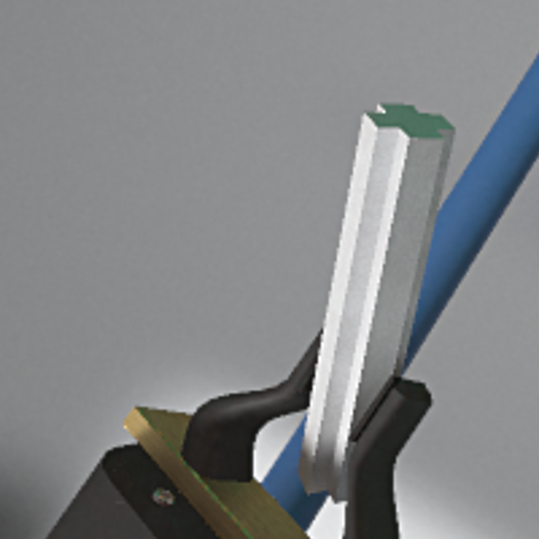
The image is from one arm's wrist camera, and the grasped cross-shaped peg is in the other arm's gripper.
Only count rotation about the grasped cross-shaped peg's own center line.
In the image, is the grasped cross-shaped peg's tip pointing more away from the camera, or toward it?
Toward
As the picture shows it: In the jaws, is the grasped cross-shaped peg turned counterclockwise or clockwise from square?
Clockwise
